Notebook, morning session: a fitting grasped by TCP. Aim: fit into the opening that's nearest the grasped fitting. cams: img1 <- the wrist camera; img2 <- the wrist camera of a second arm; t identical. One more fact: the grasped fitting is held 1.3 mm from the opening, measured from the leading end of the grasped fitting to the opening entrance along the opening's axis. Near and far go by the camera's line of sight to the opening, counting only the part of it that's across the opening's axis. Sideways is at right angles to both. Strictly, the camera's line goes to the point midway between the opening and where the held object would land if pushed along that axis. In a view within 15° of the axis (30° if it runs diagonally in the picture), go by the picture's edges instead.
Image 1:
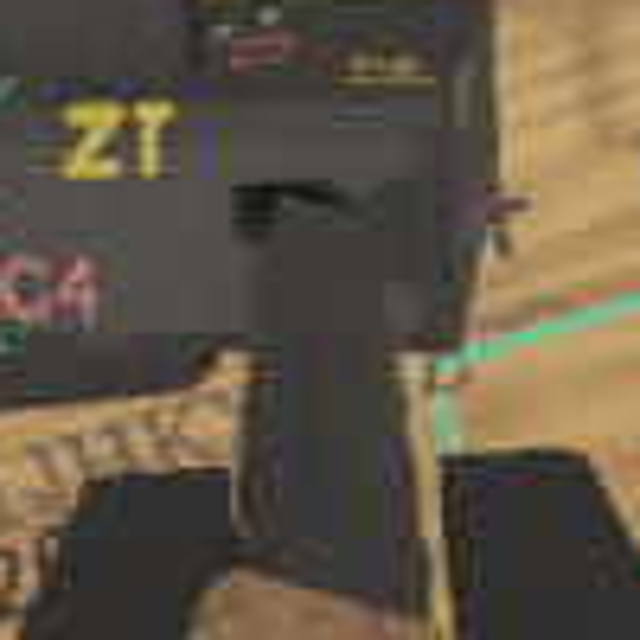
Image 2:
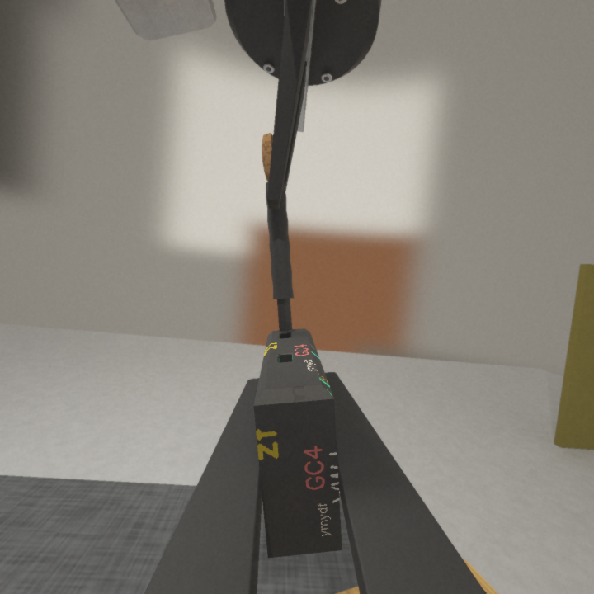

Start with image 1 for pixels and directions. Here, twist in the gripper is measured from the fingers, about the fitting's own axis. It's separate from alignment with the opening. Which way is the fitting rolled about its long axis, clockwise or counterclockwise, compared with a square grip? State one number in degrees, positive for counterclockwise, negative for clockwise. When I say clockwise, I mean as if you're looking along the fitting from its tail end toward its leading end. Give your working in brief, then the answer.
Across its leading end, its midline runs from (272, 214) to (363, 242)
Square in the fingers, that would run from (270, 230) to (365, 226)
So it's rolled about 20° clockwise
Answer: -20
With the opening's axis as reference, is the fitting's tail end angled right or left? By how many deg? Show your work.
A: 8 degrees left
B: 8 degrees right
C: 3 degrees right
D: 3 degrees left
Leading end at (318, 228)
50 mm back along its center line: (330, 576)
If it were straight, that would be at (132, 581)
The difference has a component of 170.8 px right
At about 24.03 px/mm, that's 170.8 / 24.03 = 7.1 mm
Its tail end leans asin(7.1 / 50) = 8° that way, so its leading end points left
Answer: B
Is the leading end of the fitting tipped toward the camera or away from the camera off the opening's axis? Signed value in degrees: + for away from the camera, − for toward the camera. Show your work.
Leading end at (318, 228)
50 mm back along its center line: (330, 576)
If it were straight, that would be at (132, 581)
The difference has a component of 94.4 px toward the camera
At about 22.2 px/mm, that's 94.4 / 22.2 = 4.3 mm
Its tail end leans asin(4.3 / 50) = 5° that way, so its leading end points away from the camera
Answer: 5
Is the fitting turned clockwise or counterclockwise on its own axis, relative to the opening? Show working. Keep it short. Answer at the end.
Across its leading end, its midline runs from (272, 214) to (363, 242)
Matched to the opening, that would run from (270, 230) to (365, 226)
So it's rolled about 20° clockwise
Answer: Clockwise
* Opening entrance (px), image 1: (288, 216)
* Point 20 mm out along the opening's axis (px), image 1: (227, 320)
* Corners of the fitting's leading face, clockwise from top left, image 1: (280, 191), (370, 218), (355, 265), (265, 238)
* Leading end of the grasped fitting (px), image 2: (285, 330)
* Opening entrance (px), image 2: (285, 335)
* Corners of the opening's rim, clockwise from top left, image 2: (279, 333), (290, 332), (290, 337), (279, 338)
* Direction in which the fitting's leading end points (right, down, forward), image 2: [0.07, 1.00, -0.03]
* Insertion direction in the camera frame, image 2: [0.07, 0.99, 0.14]
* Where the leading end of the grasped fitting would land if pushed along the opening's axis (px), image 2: (286, 333)
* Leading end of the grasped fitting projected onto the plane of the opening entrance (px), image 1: (321, 222)
